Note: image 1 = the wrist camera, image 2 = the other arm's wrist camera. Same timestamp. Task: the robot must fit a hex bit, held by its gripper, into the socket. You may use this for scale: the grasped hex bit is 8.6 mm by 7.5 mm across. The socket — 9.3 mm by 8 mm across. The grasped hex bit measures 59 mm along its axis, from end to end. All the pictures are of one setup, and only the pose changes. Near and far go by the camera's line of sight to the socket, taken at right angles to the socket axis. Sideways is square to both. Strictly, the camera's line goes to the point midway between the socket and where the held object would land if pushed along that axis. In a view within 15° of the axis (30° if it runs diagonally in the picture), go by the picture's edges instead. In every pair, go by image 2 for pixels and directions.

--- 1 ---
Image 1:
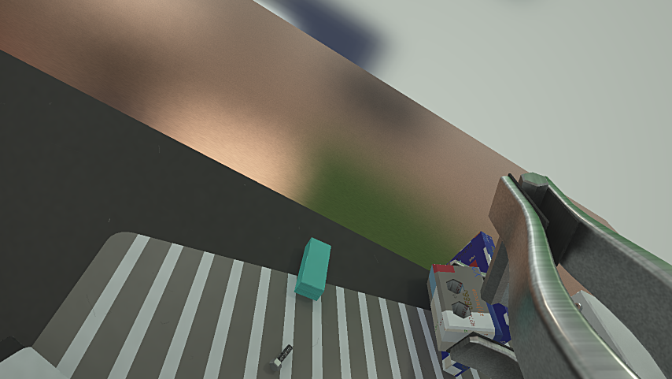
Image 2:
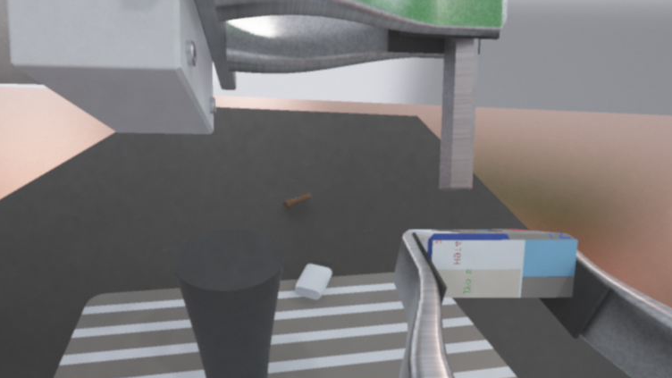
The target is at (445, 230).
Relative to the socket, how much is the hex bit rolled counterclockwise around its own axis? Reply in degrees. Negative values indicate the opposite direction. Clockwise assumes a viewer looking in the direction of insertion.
-11

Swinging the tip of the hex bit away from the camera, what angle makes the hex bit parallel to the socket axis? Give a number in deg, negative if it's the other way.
2

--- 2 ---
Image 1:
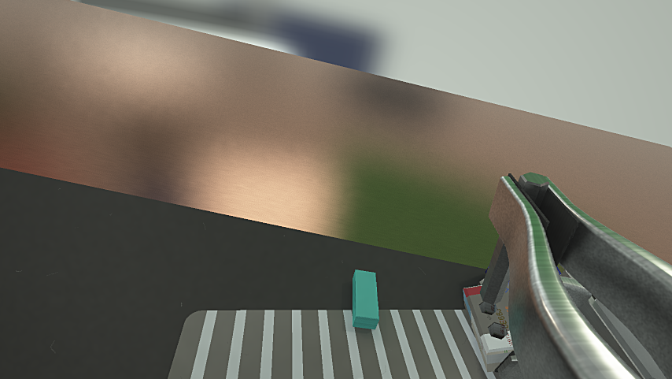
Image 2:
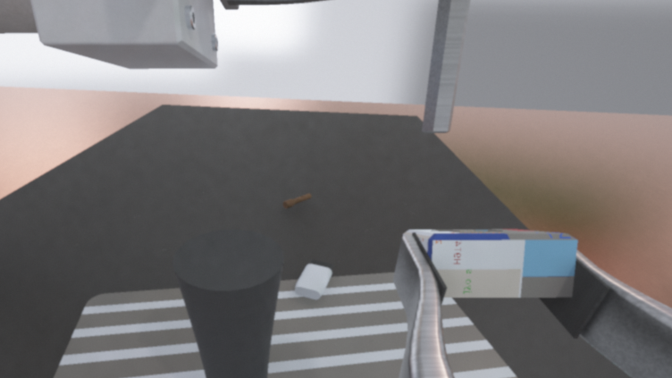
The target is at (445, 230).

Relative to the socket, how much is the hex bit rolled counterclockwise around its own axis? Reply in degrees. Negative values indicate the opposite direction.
-2

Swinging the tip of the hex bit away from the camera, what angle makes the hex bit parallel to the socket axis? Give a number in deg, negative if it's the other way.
-13

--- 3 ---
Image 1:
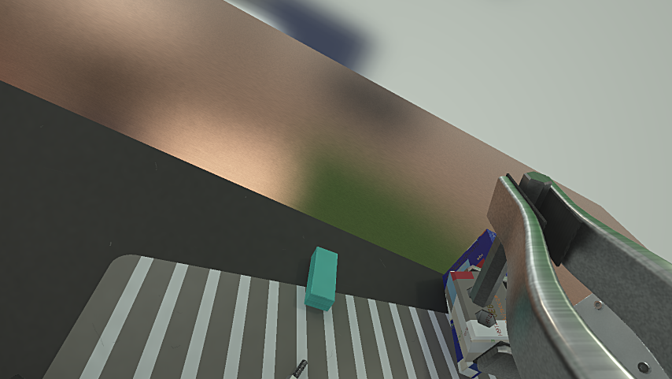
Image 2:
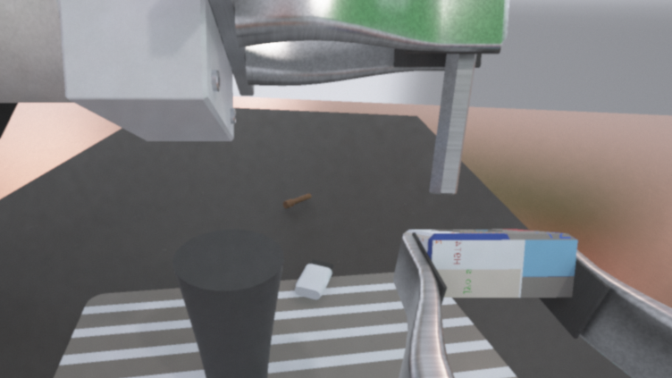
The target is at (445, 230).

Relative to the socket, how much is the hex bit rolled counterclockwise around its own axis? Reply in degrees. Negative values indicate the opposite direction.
-1

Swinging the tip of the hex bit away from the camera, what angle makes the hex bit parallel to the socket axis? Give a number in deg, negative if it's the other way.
-5

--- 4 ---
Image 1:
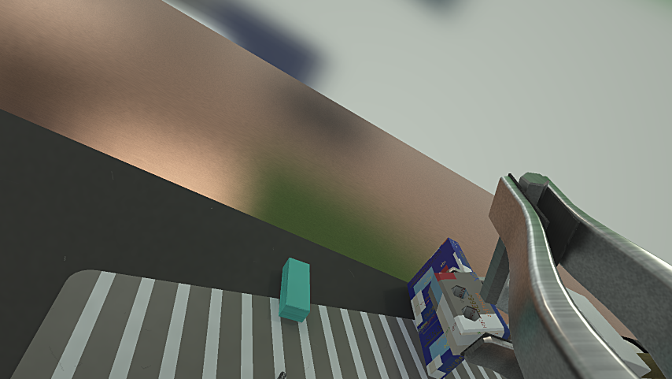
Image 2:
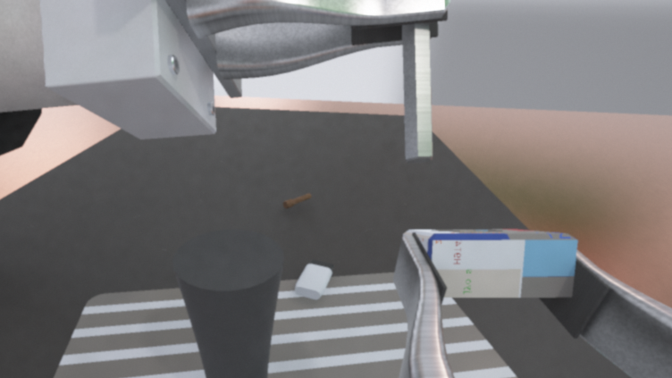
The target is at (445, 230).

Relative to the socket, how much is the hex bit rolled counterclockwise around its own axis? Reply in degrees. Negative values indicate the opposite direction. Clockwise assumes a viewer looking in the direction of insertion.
6

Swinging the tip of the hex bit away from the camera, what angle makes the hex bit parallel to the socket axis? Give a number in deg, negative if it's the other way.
4

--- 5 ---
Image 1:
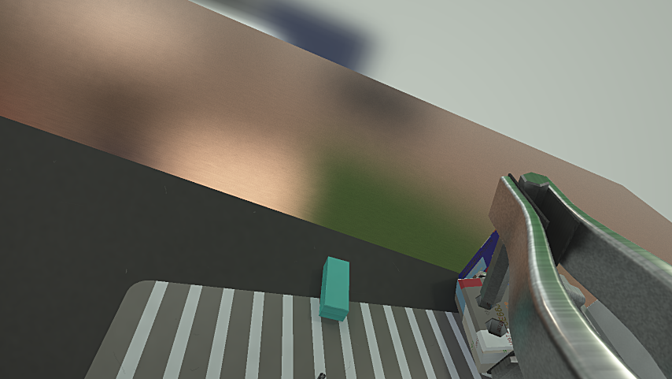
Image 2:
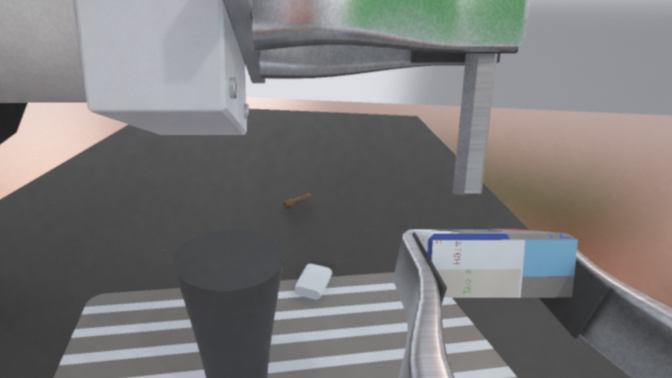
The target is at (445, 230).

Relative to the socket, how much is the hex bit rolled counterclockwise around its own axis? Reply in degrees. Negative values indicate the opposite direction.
-6

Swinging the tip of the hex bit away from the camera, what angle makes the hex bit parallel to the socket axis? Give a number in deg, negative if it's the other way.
-5
